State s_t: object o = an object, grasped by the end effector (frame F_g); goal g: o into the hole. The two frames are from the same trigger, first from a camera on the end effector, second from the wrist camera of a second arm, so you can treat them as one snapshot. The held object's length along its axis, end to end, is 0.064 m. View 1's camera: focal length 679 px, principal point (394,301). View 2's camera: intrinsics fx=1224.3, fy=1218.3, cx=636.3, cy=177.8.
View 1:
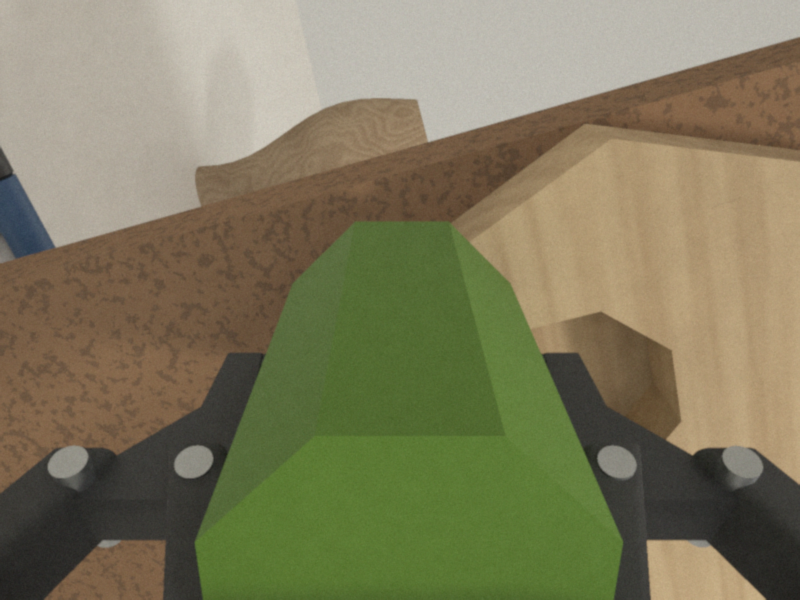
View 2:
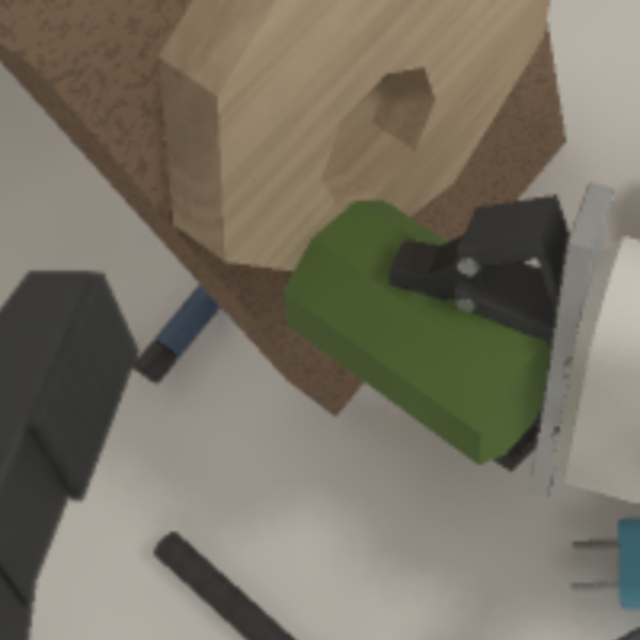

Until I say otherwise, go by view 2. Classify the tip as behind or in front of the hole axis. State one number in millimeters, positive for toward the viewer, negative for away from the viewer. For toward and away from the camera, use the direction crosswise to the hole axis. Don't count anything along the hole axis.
-20.2

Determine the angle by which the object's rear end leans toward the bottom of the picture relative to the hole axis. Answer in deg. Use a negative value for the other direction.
0.0

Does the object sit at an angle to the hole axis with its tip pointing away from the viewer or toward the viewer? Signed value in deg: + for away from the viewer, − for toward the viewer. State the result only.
0.0
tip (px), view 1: (401,324)
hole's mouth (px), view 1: (575,410)
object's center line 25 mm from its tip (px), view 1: (403,395)
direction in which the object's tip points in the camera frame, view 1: [0.00, -0.39, 0.92]
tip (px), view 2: (338,262)
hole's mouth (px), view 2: (380,137)
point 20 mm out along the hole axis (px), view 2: (441,176)
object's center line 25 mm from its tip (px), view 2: (410,313)
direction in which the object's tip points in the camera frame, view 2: [-0.82, -0.50, 0.28]
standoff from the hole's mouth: 1.1 mm
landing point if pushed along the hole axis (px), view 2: (335,260)
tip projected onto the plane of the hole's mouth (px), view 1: (401,321)
